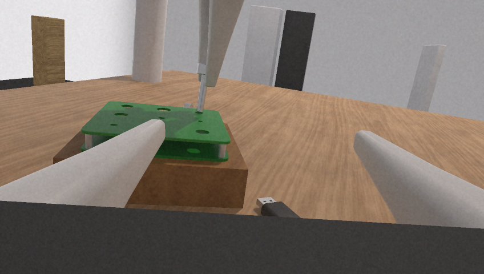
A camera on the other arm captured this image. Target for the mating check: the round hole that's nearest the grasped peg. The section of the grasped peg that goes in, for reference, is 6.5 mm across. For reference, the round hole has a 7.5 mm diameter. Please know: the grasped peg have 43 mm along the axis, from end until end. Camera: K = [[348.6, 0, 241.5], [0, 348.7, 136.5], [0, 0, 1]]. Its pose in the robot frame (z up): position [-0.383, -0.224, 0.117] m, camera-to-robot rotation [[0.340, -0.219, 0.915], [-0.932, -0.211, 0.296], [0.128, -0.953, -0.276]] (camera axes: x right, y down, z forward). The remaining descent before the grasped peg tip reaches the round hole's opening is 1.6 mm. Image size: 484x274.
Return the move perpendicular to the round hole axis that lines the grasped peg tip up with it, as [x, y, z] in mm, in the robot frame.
[3.2, 2.3, 0.0]

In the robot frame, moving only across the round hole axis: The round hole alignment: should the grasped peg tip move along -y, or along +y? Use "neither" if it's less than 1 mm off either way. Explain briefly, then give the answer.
Move right ≈ -0.6 mm, along [0.43, -0.90, 0.00]
Move farther from the camera ≈ 3.9 mm, along [0.90, 0.43, 0.00]
y: -0.6 × -0.9 + 3.9 × 0.43 = 2.2 mm
So: +y

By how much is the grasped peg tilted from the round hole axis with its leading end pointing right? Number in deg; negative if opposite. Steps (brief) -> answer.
Leading end at (199, 111)
30 mm back along its center line: (204, 78)
If it were straight, that would be at (202, 78)
The difference has a component of 2.1 px right
At about 1.13 px/mm, that's 2.1 / 1.13 = 1.9 mm
Its tail end leans asin(1.9 / 30) = 4° that way, so its leading end points left
So: -4

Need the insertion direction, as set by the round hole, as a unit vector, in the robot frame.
[0.00, 0.00, -1.00]

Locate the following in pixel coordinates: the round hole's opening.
(198, 112)

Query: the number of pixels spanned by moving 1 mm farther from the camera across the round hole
0.2

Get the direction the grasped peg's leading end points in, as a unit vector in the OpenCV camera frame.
[-0.18, 0.97, 0.15]

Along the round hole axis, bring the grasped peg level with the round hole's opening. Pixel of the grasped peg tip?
(199, 113)
